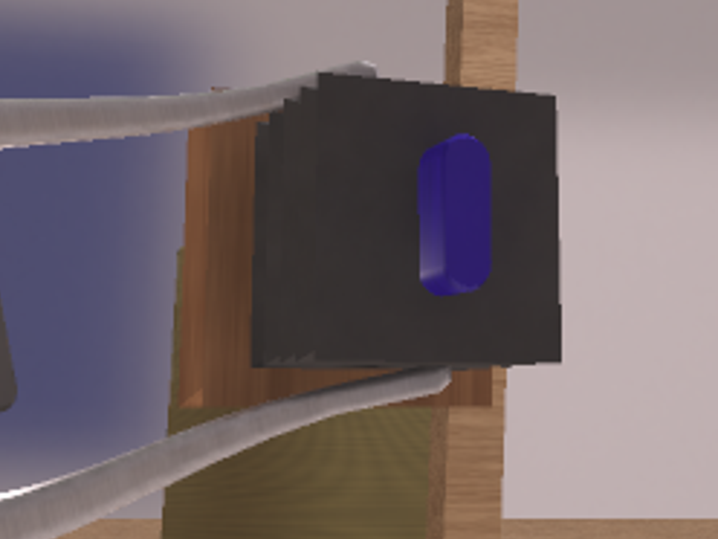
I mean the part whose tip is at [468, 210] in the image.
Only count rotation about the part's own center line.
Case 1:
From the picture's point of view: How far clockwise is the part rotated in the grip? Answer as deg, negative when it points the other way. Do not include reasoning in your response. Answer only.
16
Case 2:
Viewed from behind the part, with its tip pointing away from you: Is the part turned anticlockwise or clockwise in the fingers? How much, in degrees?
anticlockwise, 16 degrees
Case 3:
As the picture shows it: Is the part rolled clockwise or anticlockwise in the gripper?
clockwise
